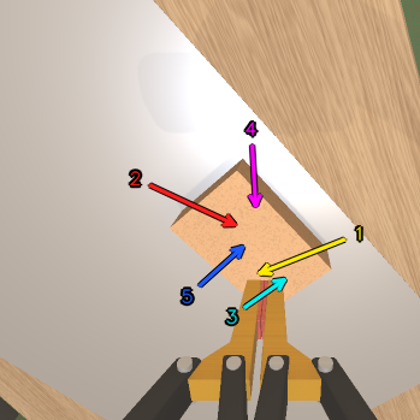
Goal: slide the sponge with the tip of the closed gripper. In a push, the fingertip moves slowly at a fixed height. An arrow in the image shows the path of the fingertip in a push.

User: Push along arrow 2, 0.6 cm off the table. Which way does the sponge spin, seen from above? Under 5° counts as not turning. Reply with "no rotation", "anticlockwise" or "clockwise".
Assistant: no rotation
